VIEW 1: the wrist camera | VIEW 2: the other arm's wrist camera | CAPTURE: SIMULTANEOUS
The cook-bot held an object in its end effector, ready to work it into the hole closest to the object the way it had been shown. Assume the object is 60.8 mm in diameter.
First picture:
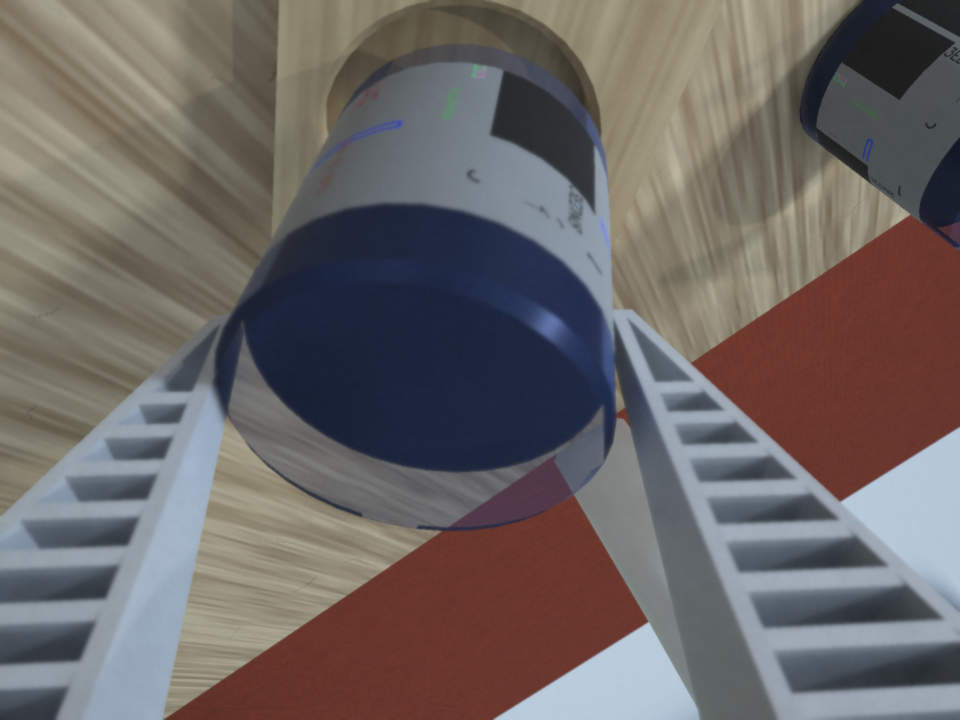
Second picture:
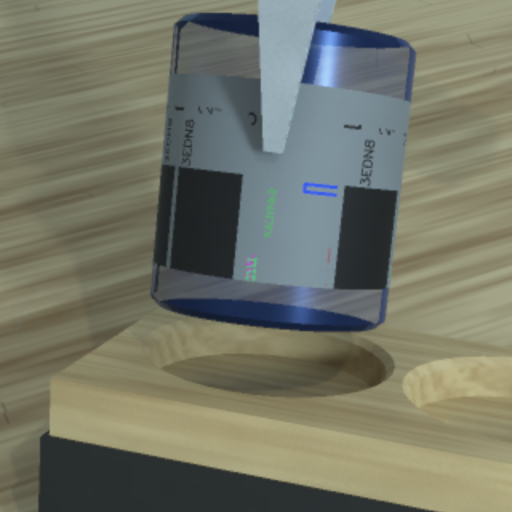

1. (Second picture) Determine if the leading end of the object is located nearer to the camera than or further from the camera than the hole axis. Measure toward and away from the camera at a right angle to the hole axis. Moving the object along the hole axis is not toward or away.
Nearer
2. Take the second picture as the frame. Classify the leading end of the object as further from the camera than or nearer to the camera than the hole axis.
Nearer
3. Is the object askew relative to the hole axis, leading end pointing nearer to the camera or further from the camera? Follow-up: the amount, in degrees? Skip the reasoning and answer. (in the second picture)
Nearer, 10 deg
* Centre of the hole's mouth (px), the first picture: (458, 151)
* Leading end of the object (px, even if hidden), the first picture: (468, 180)
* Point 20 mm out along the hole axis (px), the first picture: (462, 198)
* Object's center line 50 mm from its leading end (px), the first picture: (433, 332)
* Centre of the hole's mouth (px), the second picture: (269, 352)
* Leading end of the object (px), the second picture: (267, 314)
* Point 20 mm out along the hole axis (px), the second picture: (275, 279)
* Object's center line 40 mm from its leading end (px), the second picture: (283, 158)
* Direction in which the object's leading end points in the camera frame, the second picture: [-0.11, 0.98, 0.15]
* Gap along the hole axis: 11.0 mm
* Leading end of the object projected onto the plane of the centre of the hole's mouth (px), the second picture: (264, 354)
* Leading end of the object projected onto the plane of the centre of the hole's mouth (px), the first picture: (466, 155)
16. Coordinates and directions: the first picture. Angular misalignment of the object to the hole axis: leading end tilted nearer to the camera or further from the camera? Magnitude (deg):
Further, 1 deg
